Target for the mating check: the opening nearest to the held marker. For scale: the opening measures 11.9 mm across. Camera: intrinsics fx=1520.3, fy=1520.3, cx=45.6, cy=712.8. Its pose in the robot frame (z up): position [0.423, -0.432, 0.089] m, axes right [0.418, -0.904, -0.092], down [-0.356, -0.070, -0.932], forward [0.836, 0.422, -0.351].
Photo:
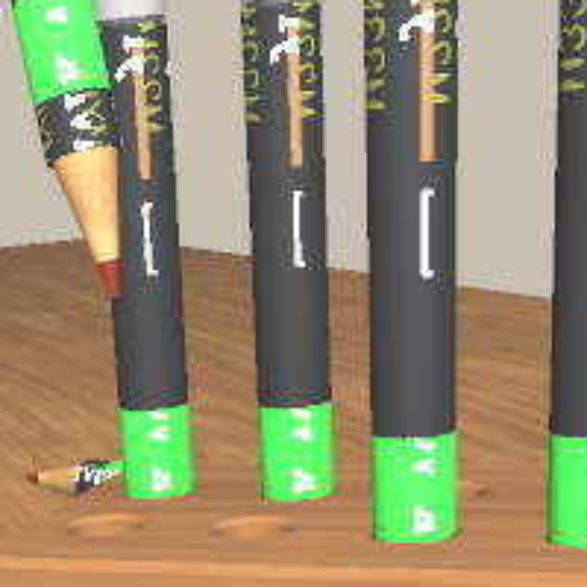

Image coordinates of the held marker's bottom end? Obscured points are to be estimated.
[115, 296]
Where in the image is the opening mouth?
[104, 524]
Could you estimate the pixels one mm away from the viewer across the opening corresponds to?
1.5
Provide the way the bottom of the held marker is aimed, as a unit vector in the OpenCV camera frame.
[0.22, 0.97, 0.13]
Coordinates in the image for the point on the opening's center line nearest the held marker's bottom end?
[86, 301]
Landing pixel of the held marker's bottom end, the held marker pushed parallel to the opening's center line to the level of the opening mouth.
[131, 516]
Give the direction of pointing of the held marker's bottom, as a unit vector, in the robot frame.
[-0.15, -0.22, -0.97]
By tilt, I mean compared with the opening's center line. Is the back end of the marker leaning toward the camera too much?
No
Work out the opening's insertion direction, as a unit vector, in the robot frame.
[0.00, 0.00, -1.00]
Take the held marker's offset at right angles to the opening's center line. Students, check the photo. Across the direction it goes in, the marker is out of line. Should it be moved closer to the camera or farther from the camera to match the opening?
Closer
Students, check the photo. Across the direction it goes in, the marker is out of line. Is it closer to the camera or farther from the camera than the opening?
Farther
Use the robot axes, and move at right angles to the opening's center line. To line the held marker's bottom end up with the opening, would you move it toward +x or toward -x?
-x
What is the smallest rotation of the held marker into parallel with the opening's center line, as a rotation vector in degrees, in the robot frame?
[13, -8, 0]
